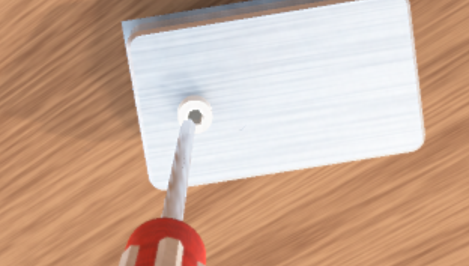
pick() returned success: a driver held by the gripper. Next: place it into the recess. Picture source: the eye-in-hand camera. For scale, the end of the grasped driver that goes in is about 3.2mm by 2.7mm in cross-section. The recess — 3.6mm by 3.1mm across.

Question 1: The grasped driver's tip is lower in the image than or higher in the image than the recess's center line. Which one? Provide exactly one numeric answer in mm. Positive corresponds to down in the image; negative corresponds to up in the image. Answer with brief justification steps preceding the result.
Leading end at [188, 126], recess at [195, 117]
Gap along the axis ≈ 11.0 mm
Pushed straight in, it lands at [187, 112]
Its miss has a component of 4.7 px up in the image
Scale that way ≈ 4.47 px/mm
Offset = 4.7 / 4.47 = 1.1 mm
Final answer: -1.1

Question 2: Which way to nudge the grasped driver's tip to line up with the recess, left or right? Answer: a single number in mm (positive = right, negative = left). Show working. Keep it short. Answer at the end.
Leading end at [188, 126], recess at [195, 117]
Gap along the axis ≈ 11.0 mm
Pushed straight in, it lands at [187, 112]
Its miss has a component of 7.7 px left
Scale that way ≈ 4.61 px/mm
Offset = 7.7 / 4.61 = 1.7 mm
Final answer: 1.7

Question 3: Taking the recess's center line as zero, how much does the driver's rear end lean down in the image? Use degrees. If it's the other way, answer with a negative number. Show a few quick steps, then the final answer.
Leading end at [188, 126]
50 mm back along its center line: [171, 222]
If it were straight, that would be at [192, 219]
The difference has a component of 2.7 px down in the image
At about 6.59 px/mm, that's 2.7 / 6.59 = 0.4 mm
Its rear end leans asin(0.4 / 50) = 0° that way
Final answer: 0

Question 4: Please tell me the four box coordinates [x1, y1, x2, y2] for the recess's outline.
[187, 109, 203, 124]

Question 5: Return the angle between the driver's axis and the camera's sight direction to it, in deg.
16°

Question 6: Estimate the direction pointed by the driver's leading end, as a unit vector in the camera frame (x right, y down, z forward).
[0.06, -0.18, 0.98]

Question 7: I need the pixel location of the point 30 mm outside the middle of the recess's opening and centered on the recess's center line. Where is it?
[198, 159]
